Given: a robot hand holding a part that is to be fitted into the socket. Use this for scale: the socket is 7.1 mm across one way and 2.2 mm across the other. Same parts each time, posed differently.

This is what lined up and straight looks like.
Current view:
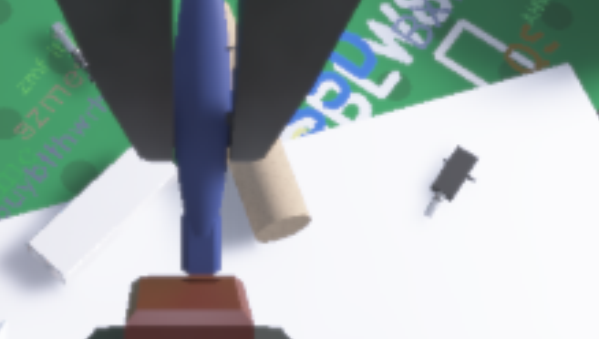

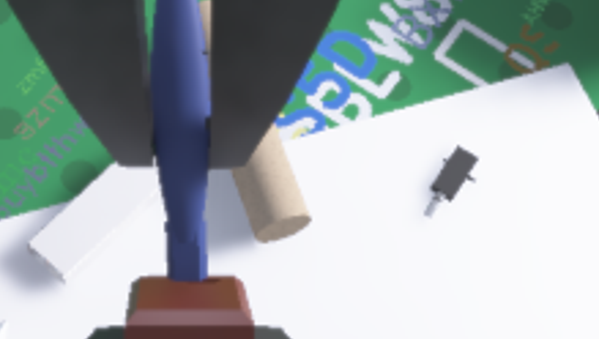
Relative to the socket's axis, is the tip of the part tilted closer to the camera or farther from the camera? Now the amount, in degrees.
0°
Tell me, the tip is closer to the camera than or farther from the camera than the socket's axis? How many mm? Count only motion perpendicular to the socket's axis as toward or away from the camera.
Closer, 2 mm
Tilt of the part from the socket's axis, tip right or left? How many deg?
Right, 2°
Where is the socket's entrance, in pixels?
(201, 280)
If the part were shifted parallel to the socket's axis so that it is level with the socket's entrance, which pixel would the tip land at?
(187, 283)
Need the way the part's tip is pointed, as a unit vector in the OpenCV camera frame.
[0.04, 0.96, 0.27]
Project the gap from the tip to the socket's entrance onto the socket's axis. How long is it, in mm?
1 mm

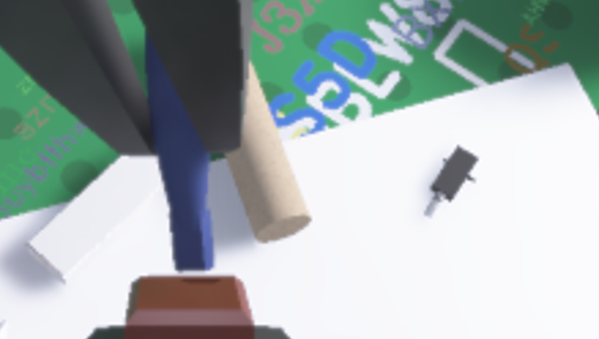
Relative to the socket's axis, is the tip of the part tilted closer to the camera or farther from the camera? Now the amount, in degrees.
Closer, 2°
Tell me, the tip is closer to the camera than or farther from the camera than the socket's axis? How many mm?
Closer, 6 mm
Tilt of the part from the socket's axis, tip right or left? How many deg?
Right, 5°
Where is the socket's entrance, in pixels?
(201, 280)
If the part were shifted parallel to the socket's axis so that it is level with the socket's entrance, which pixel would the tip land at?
(193, 291)
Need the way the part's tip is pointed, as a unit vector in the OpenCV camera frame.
[0.09, 0.97, 0.23]
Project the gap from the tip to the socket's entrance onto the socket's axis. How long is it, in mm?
3 mm

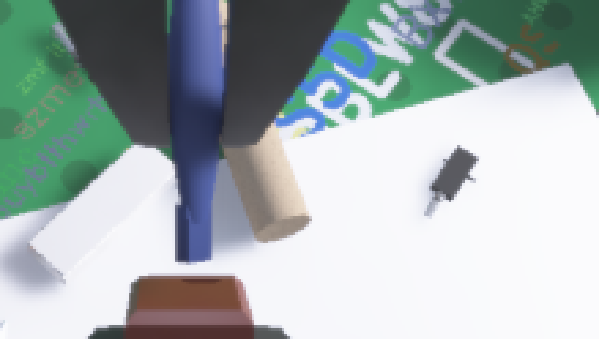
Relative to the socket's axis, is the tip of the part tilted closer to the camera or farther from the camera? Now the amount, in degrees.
Farther, 2°
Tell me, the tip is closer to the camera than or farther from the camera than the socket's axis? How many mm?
Closer, 4 mm
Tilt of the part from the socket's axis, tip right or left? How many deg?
0°
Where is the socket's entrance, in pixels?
(201, 280)
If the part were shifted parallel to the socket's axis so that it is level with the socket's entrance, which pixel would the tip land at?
(196, 287)
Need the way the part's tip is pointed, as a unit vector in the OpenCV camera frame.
[0.01, 0.95, 0.30]
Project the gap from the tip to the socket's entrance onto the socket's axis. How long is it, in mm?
4 mm

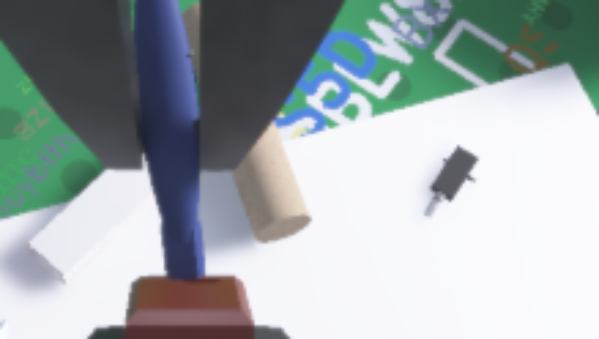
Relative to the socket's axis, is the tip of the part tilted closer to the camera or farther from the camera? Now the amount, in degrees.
Farther, 8°
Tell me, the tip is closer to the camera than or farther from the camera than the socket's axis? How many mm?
0 mm
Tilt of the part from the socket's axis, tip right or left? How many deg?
Right, 5°
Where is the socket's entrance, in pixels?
(201, 280)
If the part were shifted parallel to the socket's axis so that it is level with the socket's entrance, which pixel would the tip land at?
(185, 281)
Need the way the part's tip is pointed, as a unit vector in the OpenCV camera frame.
[0.10, 0.91, 0.39]
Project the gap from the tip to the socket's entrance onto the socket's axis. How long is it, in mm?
1 mm

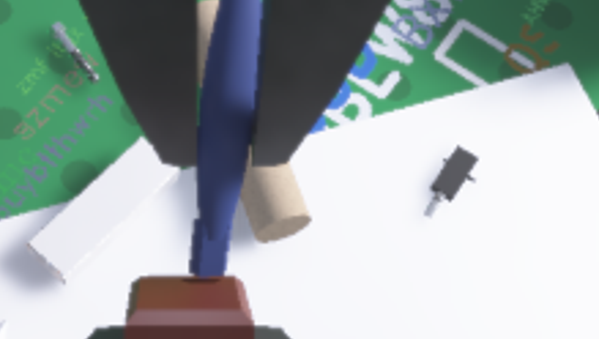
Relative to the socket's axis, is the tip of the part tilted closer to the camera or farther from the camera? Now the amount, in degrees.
Farther, 7°
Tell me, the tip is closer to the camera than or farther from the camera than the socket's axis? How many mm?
0 mm
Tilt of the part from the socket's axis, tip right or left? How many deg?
Left, 6°
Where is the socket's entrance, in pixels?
(201, 280)
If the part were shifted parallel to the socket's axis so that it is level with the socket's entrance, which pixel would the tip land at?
(209, 280)
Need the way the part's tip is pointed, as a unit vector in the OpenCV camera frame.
[-0.10, 0.92, 0.39]
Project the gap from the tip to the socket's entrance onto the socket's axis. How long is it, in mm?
1 mm

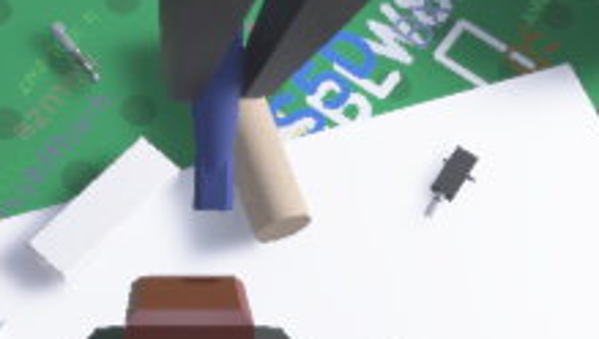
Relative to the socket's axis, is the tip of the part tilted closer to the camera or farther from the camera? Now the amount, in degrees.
Closer, 7°
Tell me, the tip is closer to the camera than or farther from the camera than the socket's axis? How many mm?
Farther, 7 mm
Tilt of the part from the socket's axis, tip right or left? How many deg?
Left, 1°
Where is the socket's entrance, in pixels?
(201, 280)
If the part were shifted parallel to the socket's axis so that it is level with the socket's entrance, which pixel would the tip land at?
(213, 269)
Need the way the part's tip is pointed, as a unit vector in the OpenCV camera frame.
[-0.01, 0.99, 0.15]
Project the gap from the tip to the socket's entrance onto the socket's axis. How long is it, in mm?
10 mm

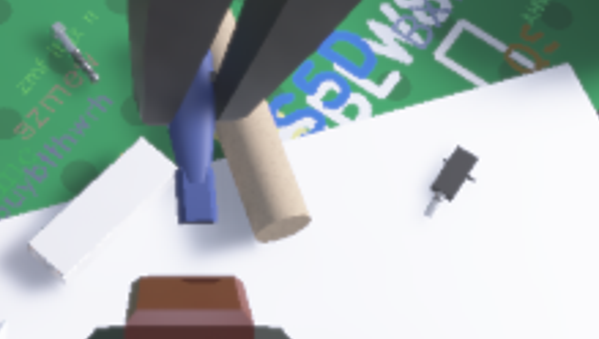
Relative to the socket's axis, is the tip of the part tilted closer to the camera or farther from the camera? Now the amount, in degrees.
Closer, 30°
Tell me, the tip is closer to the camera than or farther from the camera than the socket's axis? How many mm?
Farther, 2 mm
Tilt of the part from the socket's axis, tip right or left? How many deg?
Right, 5°
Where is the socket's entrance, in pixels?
(201, 280)
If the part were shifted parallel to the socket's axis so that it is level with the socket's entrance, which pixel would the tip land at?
(198, 278)
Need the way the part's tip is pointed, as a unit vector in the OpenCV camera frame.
[0.08, 0.97, -0.25]
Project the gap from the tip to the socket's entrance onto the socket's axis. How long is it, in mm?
9 mm
